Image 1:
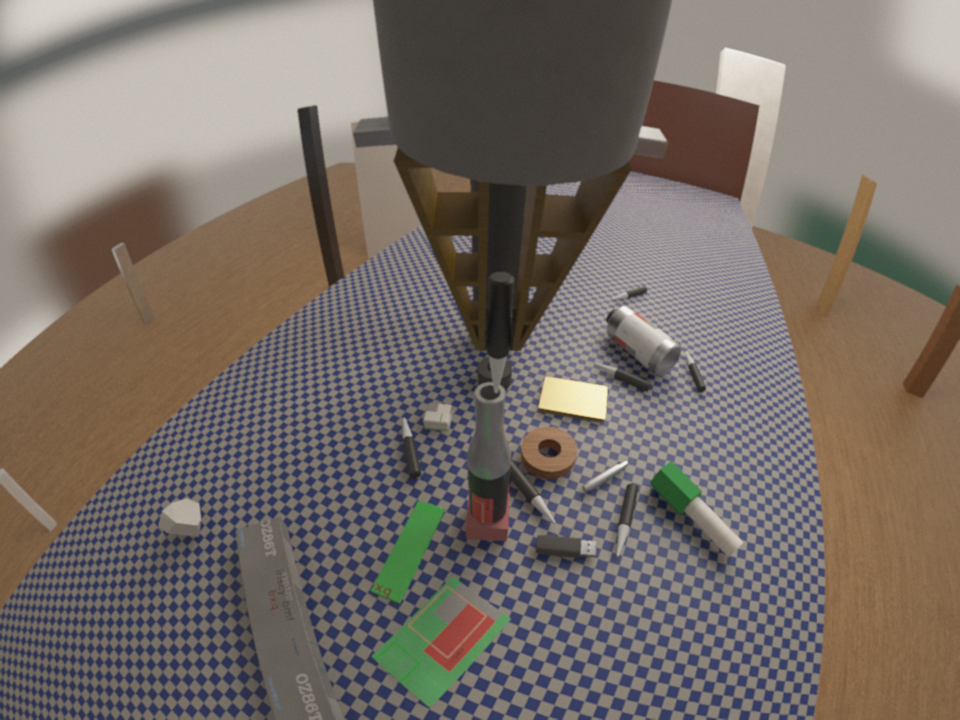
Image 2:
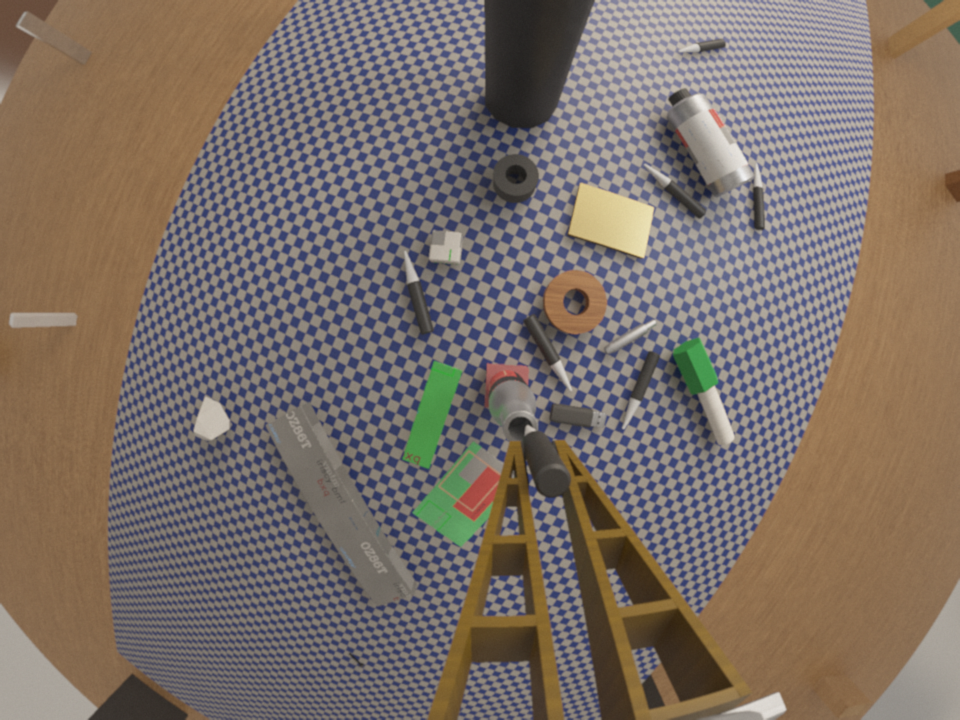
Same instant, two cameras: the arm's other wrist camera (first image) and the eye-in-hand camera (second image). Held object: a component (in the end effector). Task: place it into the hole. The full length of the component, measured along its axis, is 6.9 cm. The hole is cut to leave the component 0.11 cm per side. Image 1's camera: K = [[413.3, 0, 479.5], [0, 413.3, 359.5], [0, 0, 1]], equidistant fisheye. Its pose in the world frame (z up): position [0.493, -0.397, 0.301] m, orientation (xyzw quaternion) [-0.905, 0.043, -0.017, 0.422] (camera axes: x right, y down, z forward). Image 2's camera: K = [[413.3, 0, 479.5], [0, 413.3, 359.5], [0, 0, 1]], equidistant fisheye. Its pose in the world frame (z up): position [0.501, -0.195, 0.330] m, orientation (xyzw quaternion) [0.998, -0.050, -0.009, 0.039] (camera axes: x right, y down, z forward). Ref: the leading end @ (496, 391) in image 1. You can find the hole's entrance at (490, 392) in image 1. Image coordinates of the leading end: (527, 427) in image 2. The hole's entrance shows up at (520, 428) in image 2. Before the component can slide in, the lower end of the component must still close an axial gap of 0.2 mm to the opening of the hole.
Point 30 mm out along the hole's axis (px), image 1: (490, 348)
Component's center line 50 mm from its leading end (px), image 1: (499, 312)
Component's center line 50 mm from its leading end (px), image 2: (544, 462)
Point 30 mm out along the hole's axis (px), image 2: (526, 447)
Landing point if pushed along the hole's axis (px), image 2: (527, 427)
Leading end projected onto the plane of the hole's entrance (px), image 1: (496, 391)
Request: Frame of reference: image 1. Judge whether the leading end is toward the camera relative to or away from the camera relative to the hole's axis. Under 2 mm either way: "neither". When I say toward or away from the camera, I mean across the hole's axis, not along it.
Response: neither
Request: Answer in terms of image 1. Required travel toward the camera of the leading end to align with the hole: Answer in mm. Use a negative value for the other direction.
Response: +0.5
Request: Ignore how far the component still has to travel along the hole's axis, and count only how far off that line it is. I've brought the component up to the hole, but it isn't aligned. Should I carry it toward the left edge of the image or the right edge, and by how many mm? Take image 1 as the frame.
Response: The left edge, 3.2 mm
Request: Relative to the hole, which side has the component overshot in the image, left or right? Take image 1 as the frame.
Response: Right
